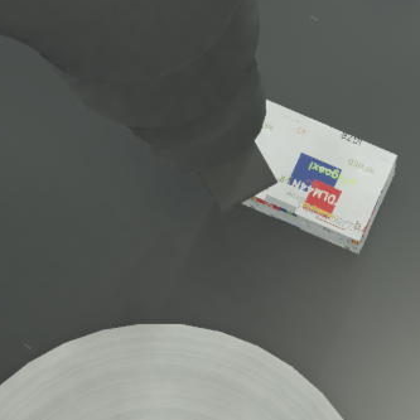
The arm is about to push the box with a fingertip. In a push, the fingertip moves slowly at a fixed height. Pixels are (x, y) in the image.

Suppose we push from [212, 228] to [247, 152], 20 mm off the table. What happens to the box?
It slides, and turns clockwise by about 30° (seen from above).
